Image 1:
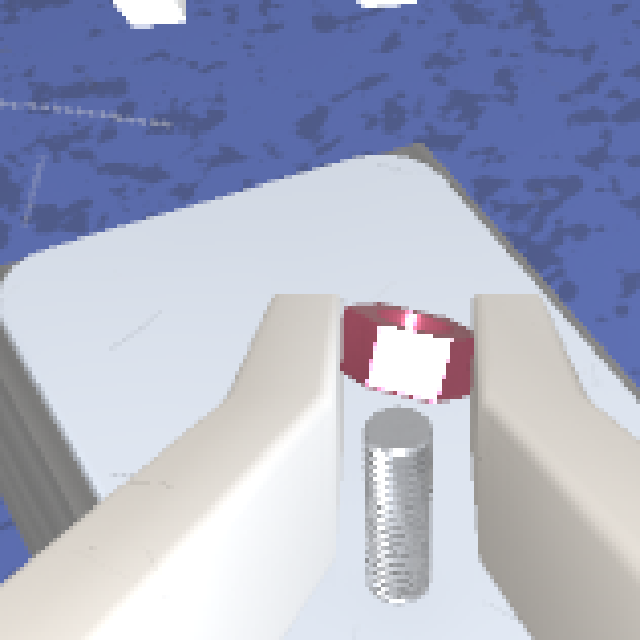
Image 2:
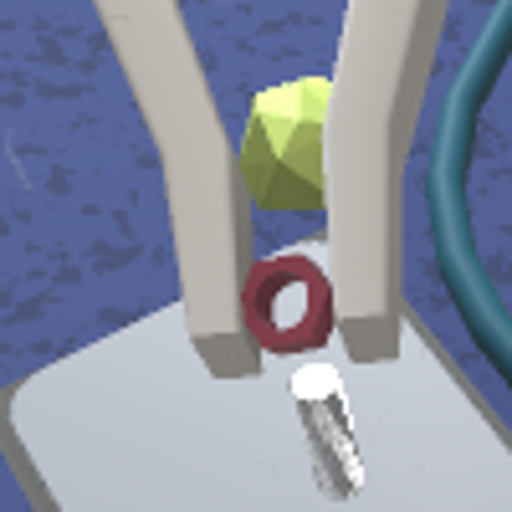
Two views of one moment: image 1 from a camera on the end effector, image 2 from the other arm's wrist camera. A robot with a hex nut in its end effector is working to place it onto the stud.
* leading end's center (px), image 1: (400, 383)
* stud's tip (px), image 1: (398, 428)
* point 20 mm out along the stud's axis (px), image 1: (398, 236)
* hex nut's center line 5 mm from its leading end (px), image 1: (414, 322)
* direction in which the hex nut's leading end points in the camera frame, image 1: [-0.23, 0.95, 0.23]
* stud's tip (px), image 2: (313, 382)
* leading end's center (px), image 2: (298, 310)
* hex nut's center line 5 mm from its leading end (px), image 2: (281, 300)
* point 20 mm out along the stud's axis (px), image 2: (279, 256)
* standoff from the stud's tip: 8.2 mm
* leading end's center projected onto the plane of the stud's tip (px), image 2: (312, 359)
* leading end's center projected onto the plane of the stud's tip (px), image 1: (400, 458)
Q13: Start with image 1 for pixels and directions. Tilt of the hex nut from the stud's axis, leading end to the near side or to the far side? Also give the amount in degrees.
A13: 29.3 deg to the near side
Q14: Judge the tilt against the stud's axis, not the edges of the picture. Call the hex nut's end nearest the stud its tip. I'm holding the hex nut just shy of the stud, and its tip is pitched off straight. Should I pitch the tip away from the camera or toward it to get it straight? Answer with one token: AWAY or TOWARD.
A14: AWAY
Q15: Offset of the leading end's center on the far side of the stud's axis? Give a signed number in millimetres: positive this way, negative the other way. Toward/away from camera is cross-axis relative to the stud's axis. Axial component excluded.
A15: -3.5
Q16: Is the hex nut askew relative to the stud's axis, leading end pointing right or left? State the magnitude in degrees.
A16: 13.1 deg left
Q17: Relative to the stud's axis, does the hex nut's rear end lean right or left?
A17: right
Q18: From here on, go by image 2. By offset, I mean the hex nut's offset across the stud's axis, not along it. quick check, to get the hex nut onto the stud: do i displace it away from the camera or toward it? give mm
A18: toward the camera, 3.4 mm
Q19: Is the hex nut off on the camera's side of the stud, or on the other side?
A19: the other side
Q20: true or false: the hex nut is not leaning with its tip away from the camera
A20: false
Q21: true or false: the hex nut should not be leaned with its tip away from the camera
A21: true
